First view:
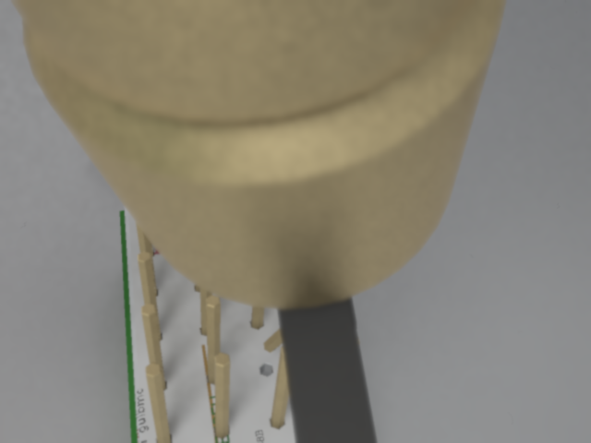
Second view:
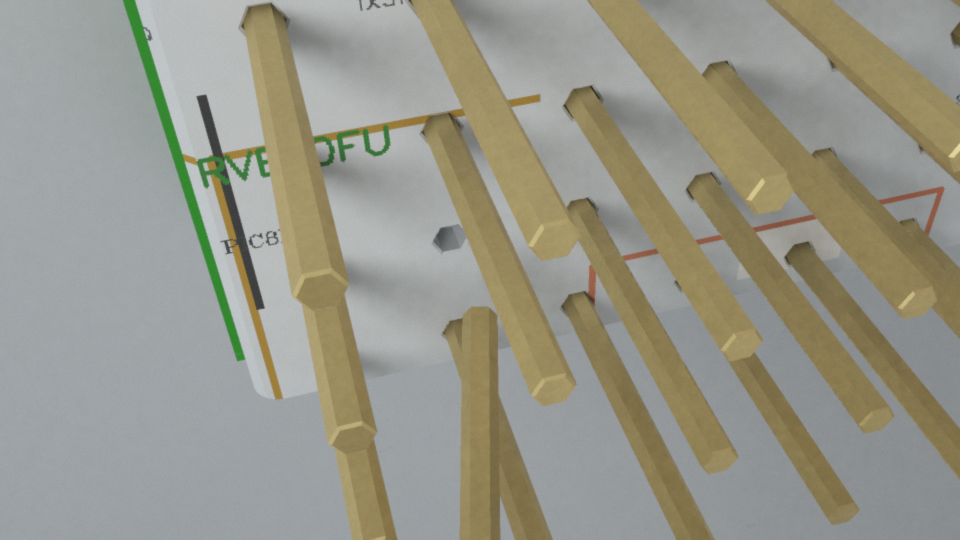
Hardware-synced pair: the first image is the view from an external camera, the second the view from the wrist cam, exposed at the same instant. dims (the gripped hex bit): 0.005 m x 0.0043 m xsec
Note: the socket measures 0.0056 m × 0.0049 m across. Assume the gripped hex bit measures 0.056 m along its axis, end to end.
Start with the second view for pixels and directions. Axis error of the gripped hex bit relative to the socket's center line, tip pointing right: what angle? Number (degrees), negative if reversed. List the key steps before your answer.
Tip at [480, 313]
30 mm back along its center line: [480, 519]
If it were straight, that would be at [545, 483]
The difference has a component of 75.9 px left
At about 8.31 px/mm, that's 75.9 / 8.31 = 9.1 mm
Its rear end leans asin(9.1 / 30) = 18° that way, so its tip points right
=> 18
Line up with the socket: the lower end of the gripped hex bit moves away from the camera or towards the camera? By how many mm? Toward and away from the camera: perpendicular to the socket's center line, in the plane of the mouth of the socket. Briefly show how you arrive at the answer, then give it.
The second view: tip at [480, 313], socket at [451, 239]
The first view: tip at [269, 346], socket at [266, 369]
Let g be the gap along the axis, d the offset away from the second view's camera, and s the offset to the right in the second view
s ≈ 0.0 mm
In the second view it looks 11.1 mm out along the axis: 0.66 g + 0.75 d = 11.1
In the first view it looks 0.0 mm across the axis (right is positive): 0.88 d - 0.48 s = 0.0
Solving: g = 16.8 mm, d = 0.0 mm
=> 0.0 mm
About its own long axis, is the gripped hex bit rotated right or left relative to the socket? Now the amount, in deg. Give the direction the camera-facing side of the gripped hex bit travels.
1° right
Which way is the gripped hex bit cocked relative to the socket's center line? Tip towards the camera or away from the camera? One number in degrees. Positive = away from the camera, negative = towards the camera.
-10
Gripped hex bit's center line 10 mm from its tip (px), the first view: [278, 337]
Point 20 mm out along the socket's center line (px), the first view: [269, 341]
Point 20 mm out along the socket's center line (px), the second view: [485, 328]
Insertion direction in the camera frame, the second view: [-0.26, -0.64, 0.73]
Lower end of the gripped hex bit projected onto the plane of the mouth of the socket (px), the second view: [451, 239]
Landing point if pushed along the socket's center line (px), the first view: [266, 369]
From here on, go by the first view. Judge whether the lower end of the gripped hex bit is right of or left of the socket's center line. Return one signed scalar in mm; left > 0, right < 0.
0.0
